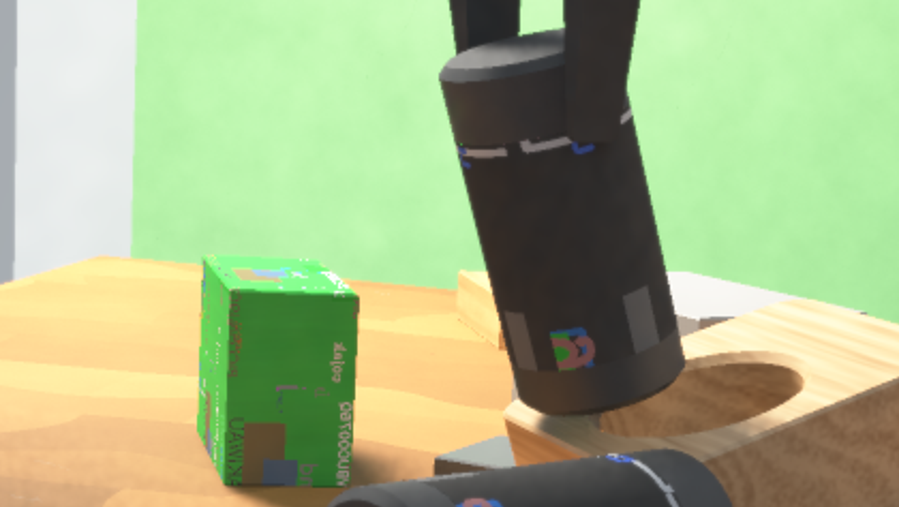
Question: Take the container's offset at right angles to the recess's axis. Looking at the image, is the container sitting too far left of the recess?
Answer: Yes

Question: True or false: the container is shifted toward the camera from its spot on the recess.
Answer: False

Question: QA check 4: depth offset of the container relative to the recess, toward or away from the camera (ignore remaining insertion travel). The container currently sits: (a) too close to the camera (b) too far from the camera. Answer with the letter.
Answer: b

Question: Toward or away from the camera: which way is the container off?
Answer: Away from the camera
